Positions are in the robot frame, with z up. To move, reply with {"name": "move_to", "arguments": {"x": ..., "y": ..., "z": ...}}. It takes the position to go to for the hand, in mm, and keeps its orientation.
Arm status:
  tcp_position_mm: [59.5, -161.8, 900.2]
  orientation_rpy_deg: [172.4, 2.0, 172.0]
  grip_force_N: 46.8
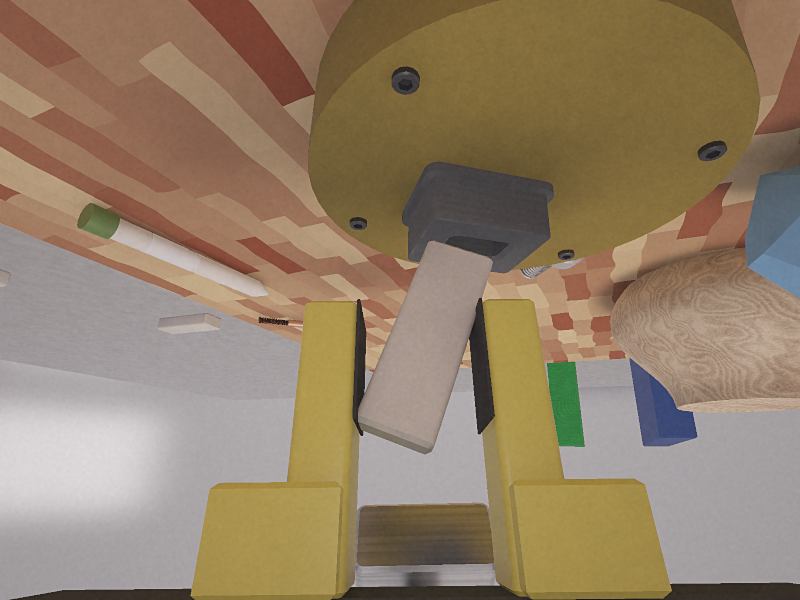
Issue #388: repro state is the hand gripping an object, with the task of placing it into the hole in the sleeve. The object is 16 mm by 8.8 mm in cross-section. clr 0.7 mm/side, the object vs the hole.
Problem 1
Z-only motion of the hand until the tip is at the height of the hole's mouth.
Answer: {"name": "move_to", "arguments": {"x": 59.5, "y": -161.8, "z": 890.3}}
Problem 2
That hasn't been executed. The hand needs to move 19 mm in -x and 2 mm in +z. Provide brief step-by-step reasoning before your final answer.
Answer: Now at [59.5, -161.8, 900.2]
Move by [-19.0, 0.0, 2.0]
x: 59.5 - 19.0 = 40.5
y: -161.8 + 0.0 = -161.8
z: 900.2 + 2.0 = 902.2
So: {"name": "move_to", "arguments": {"x": 40.5, "y": -161.8, "z": 902.2}}
